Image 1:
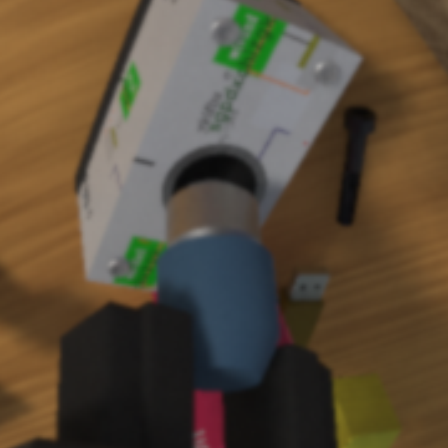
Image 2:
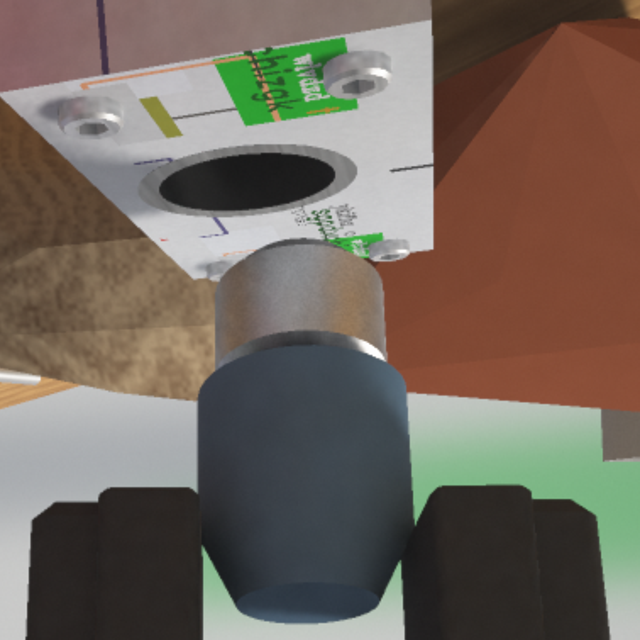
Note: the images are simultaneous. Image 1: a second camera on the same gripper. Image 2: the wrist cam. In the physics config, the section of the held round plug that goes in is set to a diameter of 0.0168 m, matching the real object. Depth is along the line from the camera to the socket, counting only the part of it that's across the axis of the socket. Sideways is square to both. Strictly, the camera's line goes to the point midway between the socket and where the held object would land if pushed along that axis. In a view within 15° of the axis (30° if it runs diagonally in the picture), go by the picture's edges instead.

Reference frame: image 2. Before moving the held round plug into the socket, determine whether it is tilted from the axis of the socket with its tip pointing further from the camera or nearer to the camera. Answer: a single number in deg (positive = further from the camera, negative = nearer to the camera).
+21

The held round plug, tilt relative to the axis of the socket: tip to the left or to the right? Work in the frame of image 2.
right

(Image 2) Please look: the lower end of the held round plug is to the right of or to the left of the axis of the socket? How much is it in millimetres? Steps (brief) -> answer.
Tip at (297, 274), socket at (246, 183)
Gap along the axis ≈ 8.6 mm
Pushed straight in, it lands at (291, 186)
Its miss has a component of 44.8 px to the right
Scale that way ≈ 10.08 px/mm
Offset = 44.8 / 10.08 = 4.4 mm
Answer: 4.4 mm right

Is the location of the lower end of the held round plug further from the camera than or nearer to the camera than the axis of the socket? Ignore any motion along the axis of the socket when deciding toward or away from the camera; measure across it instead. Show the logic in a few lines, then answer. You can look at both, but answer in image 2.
Image 2: tip at (297, 274), socket at (246, 183)
Image 1: tip at (211, 199), socket at (215, 190)
Let g be the gap along the axis, d the offset away from image 2's camera, and s the offset to the right in image 2
s ≈ 4.4 mm
In image 2 it looks 8.8 mm out along the axis: 0.96 g + 0.29 d - 0.01 s = 8.8
In image 1 it looks -1.2 mm across the axis (right is positive): 0.77 d - 0.64 s = -1.2
Solving: g = 8.6 mm, d = 2.1 mm
Answer: further
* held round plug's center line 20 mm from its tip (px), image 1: (216, 296)
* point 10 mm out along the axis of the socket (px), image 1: (226, 219)
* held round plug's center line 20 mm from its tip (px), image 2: (303, 456)
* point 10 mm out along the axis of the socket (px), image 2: (254, 287)
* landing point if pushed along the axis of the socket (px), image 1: (201, 174)
